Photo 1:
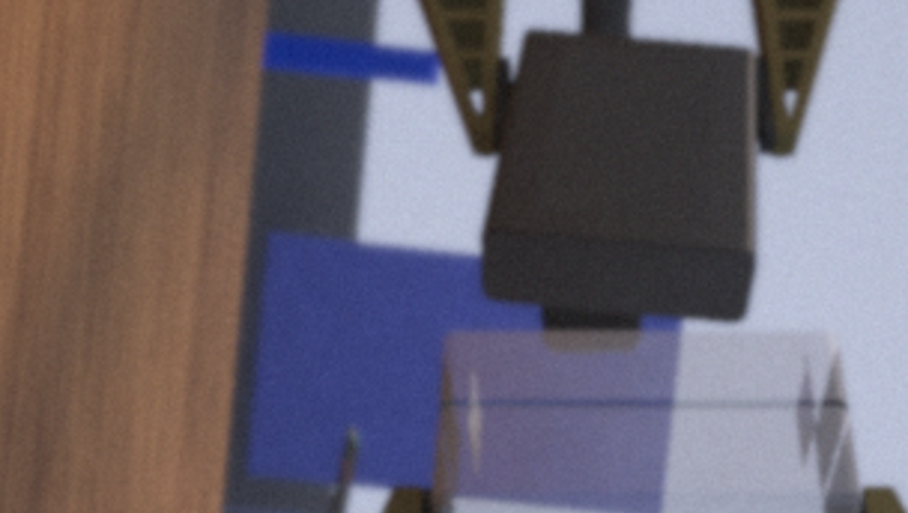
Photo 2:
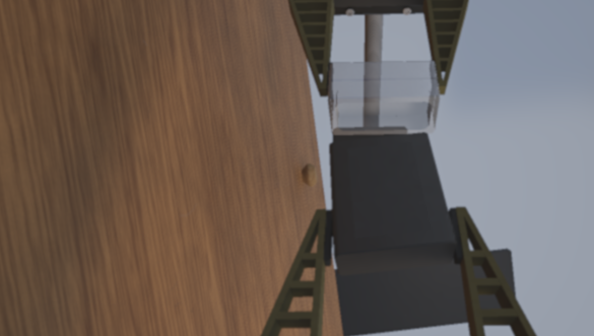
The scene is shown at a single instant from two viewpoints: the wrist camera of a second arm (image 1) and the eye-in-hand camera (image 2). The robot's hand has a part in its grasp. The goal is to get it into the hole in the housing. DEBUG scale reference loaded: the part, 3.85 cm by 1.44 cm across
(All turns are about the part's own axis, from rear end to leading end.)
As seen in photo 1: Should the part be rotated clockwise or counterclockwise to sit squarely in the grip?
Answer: Counterclockwise
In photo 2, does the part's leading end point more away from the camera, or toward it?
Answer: Away
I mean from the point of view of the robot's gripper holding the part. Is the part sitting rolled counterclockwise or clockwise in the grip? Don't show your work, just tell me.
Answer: Counterclockwise
